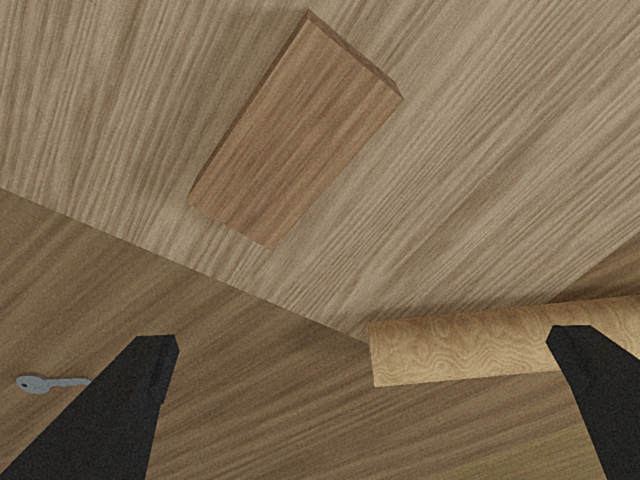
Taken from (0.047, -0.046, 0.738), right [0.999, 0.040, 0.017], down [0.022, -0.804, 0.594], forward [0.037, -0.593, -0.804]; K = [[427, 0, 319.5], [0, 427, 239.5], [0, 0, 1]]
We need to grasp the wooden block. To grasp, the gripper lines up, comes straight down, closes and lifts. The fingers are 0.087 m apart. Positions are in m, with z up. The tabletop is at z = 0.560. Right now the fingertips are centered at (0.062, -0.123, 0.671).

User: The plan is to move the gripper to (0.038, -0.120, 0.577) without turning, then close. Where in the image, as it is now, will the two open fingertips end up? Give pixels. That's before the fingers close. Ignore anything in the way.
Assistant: (176, 153) and (391, 148)

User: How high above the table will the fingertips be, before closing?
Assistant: 0.017 m

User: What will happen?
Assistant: It's held firmly, and lifts cleanly.
